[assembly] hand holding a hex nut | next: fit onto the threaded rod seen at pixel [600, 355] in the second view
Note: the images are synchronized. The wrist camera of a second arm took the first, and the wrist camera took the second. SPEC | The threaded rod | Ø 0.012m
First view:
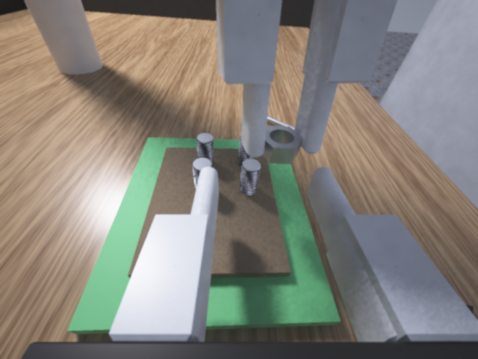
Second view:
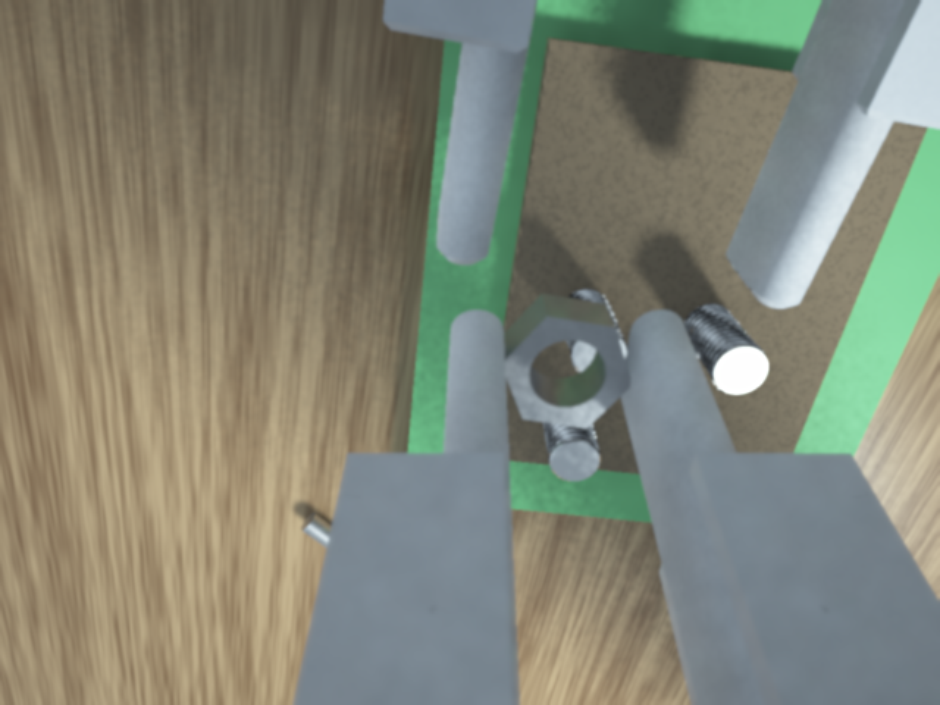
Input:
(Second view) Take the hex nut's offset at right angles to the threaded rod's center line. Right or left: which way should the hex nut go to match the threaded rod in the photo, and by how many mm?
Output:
Right, 6.7 mm

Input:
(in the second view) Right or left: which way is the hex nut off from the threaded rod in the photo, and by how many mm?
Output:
Left, 6.7 mm

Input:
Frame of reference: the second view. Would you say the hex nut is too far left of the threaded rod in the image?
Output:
Yes

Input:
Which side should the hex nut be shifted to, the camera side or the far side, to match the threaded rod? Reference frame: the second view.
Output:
The far side, 13.1 mm.
